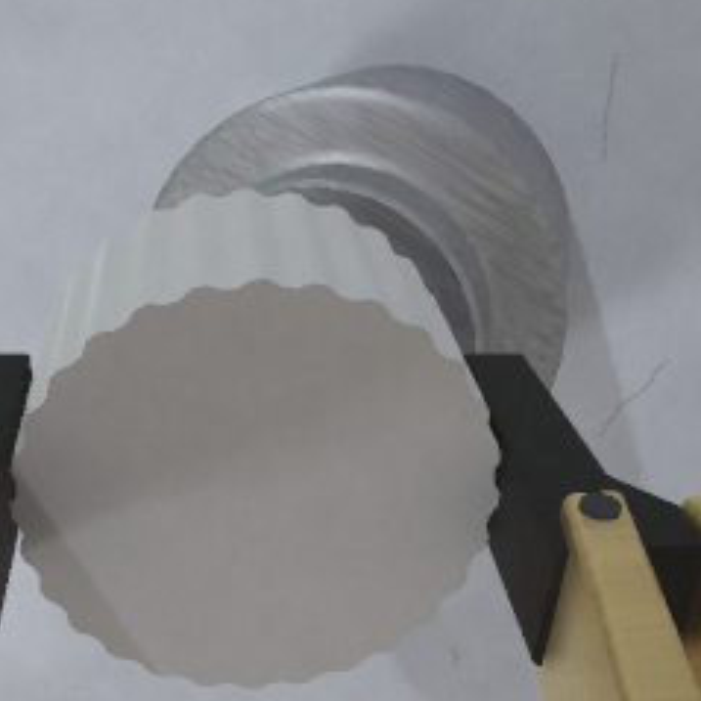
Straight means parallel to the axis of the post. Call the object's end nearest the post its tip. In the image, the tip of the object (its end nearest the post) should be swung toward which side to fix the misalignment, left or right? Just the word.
right
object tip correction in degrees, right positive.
20
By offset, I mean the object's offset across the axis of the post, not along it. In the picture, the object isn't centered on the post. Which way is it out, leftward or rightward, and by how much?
Leftward, 4.7 mm
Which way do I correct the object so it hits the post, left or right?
right
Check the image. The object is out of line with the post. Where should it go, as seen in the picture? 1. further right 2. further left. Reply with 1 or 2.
1
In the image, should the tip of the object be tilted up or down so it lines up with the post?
down
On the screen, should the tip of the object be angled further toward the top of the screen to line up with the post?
No
